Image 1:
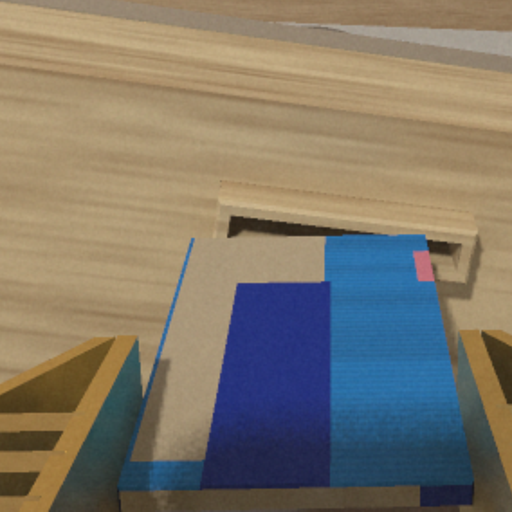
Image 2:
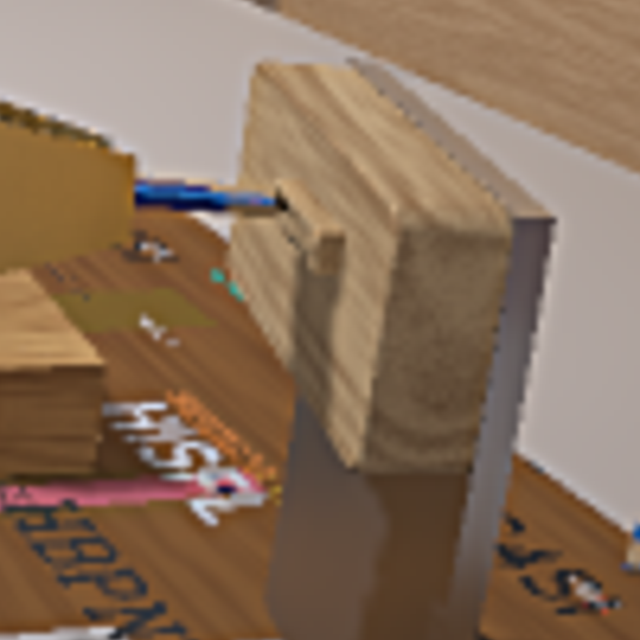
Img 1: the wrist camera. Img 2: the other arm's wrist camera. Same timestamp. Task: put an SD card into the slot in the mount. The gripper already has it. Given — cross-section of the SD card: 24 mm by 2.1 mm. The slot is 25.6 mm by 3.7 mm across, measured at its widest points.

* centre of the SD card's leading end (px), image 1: (308, 244)
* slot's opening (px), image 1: (345, 244)
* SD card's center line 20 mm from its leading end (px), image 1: (302, 376)
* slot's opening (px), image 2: (293, 224)
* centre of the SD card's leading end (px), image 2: (263, 202)
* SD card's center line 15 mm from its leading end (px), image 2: (172, 194)
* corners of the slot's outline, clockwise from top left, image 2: (276, 189), (314, 238), (311, 261), (273, 210)
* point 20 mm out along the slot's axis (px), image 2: (170, 217)
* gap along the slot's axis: 4.2 mm
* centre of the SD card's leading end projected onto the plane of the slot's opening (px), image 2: (288, 203)
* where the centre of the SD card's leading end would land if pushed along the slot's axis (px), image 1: (308, 222)
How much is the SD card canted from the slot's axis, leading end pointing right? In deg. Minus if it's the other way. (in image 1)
1
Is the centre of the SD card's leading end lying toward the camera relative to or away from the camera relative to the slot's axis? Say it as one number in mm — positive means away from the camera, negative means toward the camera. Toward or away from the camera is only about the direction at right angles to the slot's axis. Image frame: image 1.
-2.9
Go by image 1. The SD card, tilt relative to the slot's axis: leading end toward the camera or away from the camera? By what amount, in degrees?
2° away
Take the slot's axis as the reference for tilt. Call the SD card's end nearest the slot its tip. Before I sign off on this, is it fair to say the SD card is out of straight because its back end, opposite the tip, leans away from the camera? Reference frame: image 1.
No
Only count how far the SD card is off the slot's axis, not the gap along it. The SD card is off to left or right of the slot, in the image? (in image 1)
Left
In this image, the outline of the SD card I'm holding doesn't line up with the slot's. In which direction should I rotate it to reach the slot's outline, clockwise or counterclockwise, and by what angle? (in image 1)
Clockwise, 10°.
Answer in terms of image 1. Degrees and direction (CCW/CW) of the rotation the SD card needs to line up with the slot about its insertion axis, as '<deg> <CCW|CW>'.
10 CW
